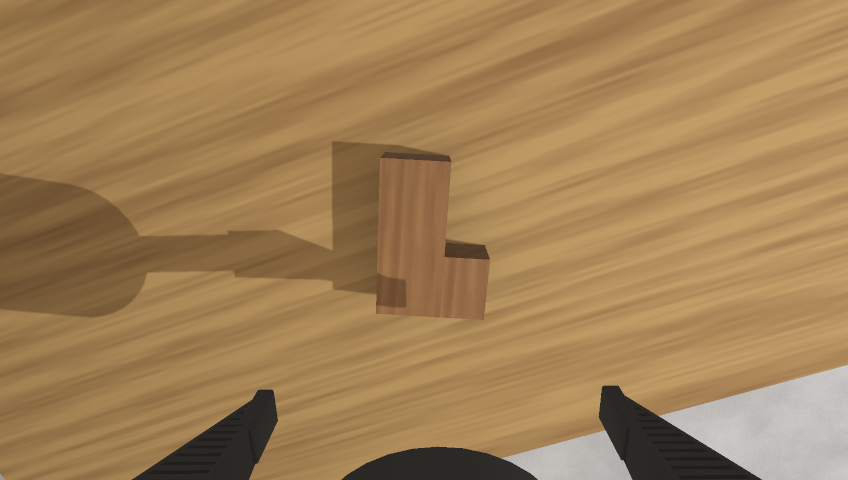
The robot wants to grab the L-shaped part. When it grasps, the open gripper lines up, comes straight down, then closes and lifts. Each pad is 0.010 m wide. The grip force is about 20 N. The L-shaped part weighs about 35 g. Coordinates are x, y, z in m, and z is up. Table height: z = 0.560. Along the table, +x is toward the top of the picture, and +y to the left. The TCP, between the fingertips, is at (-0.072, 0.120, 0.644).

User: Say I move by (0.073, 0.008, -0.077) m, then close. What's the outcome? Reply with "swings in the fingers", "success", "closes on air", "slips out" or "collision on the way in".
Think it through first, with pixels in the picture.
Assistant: Open fingertips: (299, 156) and (540, 151)
Their height above the table: 0.007 m
Way in: clear.
The fingers overlap it by 0.014 m from their tips.
Width at the pads: 0.030 m
Once gripped, the pads press on it head-on.
Weight: about 35 g
Center of mass: (423, 245), 0.041 m horizontally from the middle of where it's gripped
The pads can hold that.
Answer: success
